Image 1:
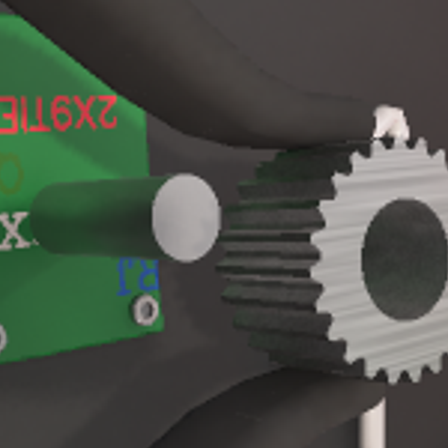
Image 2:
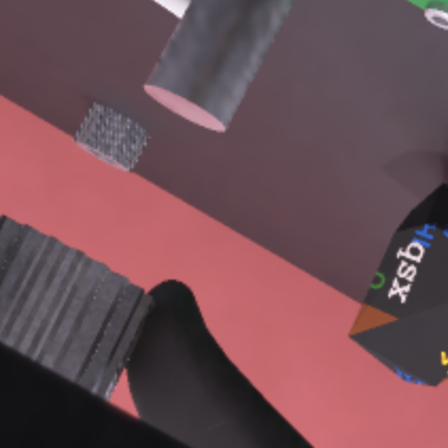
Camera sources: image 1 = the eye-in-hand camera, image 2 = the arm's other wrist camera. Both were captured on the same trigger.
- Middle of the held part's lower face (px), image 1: [308, 258]
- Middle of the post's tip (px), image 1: [186, 217]
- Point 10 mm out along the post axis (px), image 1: [226, 217]
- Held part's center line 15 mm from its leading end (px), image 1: [383, 259]
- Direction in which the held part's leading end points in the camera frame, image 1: [-0.69, 0.08, 0.72]
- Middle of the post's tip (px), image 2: [184, 108]
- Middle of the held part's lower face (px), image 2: [61, 256]
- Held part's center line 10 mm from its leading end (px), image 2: [30, 318]
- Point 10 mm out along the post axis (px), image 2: [152, 166]
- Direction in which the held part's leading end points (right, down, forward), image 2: [0.45, -0.87, 0.20]
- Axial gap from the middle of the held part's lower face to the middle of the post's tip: 28.3 mm
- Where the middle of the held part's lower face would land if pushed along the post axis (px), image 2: [152, 88]
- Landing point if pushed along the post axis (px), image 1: [183, 254]
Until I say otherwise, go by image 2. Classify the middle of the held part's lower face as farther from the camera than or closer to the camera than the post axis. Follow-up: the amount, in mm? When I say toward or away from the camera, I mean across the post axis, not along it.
Closer, 1.9 mm
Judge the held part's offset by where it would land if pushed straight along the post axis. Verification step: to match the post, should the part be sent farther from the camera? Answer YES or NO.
YES
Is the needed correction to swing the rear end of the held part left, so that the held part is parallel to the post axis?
Yes
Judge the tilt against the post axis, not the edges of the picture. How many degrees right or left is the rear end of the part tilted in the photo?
2° right.
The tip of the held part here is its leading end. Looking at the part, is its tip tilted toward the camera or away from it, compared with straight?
away
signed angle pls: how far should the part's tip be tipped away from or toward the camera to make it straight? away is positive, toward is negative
-6°
